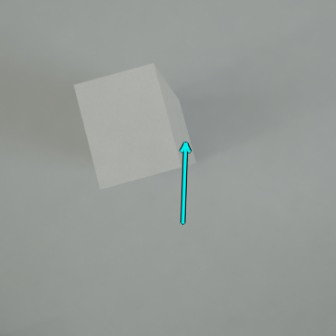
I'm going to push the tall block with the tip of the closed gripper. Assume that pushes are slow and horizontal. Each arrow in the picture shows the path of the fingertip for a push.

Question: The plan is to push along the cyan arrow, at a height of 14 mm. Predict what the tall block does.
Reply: It slides, and turns counterclockwise by about 30° (seen from above).
